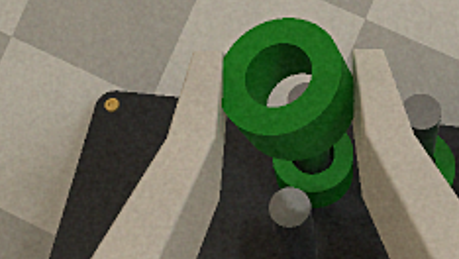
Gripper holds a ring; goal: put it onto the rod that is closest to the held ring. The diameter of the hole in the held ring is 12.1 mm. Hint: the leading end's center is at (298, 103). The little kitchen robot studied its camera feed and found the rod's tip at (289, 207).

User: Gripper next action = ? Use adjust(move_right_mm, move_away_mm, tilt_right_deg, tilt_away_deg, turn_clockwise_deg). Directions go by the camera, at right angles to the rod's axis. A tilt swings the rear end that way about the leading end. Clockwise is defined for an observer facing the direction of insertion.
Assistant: adjust(-4.9, -2.9, 13, 0, 0)
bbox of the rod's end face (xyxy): [268, 187, 310, 227]
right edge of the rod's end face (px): (310, 203)
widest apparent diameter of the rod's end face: 42 px
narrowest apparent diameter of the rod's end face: 40 px
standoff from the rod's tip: 43.2 mm
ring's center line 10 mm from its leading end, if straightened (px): (294, 76)
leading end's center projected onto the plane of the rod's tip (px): (309, 191)
